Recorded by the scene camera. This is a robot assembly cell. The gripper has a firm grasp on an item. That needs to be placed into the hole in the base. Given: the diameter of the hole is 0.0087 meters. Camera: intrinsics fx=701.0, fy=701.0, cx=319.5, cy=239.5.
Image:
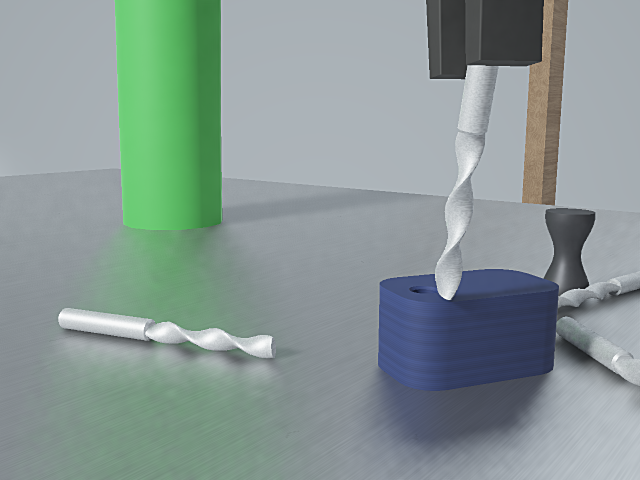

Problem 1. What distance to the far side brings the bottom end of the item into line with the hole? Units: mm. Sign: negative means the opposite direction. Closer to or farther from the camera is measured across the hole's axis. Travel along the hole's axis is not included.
13.0
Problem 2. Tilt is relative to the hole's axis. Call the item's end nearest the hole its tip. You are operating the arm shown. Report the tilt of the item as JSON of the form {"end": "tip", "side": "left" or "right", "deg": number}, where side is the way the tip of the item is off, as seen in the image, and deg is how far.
{"end": "tip", "side": "left", "deg": 6}
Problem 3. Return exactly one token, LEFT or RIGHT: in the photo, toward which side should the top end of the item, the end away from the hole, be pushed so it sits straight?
LEFT
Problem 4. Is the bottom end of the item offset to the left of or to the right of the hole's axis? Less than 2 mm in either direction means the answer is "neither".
right
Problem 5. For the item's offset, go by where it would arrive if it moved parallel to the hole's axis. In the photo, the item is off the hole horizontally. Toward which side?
The right side
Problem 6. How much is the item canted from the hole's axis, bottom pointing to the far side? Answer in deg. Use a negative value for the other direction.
12
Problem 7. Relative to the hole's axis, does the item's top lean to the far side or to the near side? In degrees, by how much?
near side, 12°
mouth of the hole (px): (424, 289)
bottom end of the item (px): (444, 293)
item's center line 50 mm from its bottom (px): (470, 140)
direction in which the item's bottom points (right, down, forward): [-0.08, 0.91, 0.40]
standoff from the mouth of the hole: 2.3 mm
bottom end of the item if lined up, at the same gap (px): (424, 283)
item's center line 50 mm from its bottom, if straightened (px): (450, 134)
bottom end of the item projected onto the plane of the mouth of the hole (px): (444, 300)
